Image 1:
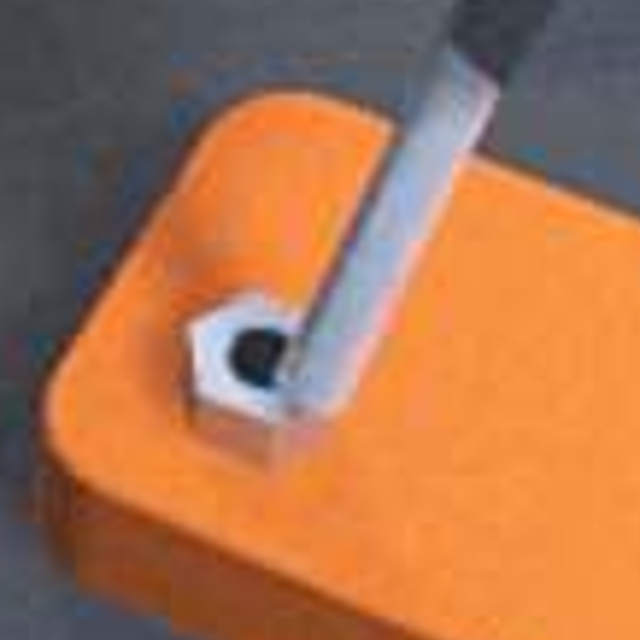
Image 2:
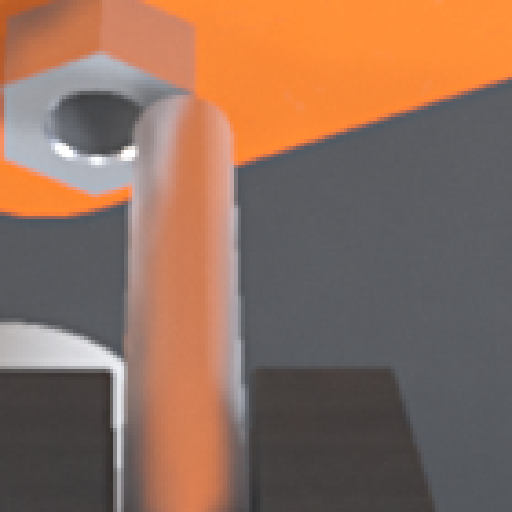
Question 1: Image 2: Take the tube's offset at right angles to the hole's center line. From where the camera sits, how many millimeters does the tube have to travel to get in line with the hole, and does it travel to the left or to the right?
6.2 mm, to the left
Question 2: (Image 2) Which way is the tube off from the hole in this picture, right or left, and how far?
Right, 6.2 mm
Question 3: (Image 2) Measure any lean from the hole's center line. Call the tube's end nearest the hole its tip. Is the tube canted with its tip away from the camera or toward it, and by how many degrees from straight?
Tip away from the camera, 21°
